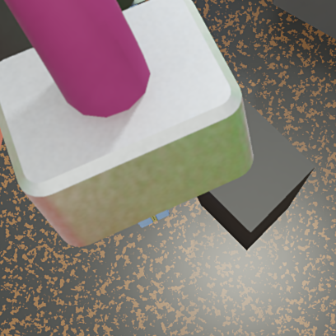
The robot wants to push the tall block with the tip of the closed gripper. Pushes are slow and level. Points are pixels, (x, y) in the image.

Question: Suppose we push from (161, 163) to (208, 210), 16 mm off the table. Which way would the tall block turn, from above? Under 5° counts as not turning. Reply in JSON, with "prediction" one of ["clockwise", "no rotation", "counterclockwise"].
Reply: {"prediction": "counterclockwise"}
